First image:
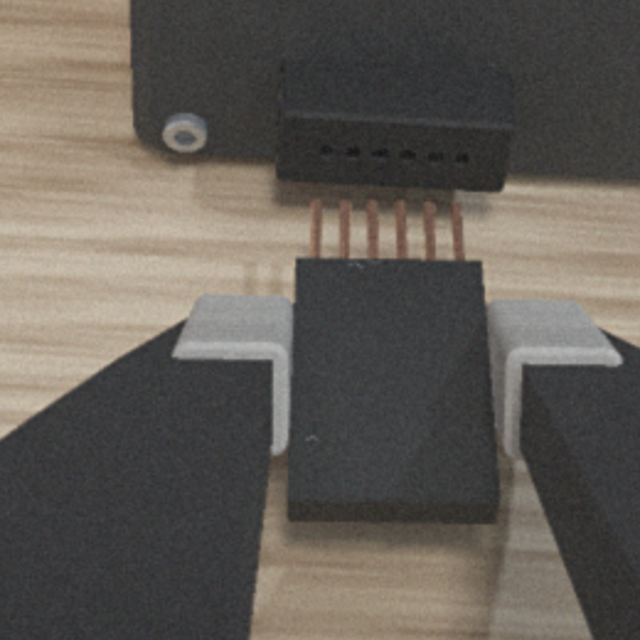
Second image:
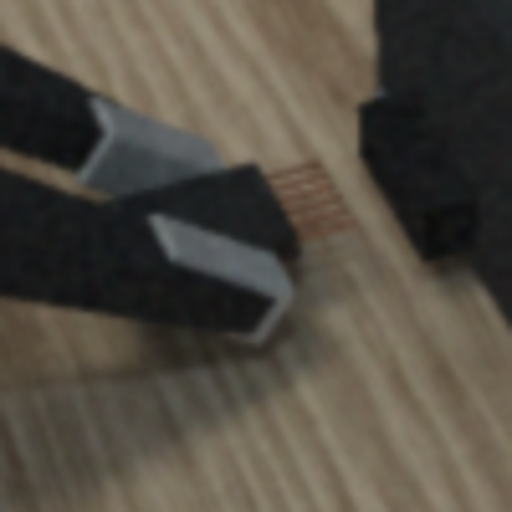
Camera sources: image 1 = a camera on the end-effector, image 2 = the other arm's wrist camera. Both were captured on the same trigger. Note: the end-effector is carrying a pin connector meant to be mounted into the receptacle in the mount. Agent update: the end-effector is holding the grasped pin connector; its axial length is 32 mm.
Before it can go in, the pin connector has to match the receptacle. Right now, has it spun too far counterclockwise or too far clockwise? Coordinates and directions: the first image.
counterclockwise

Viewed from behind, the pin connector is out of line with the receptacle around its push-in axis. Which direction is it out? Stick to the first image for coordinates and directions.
Counterclockwise

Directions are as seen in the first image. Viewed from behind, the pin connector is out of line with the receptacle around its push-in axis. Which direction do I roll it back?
Clockwise

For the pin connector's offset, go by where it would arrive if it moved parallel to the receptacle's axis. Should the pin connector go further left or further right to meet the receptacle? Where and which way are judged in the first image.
right

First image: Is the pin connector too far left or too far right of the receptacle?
left
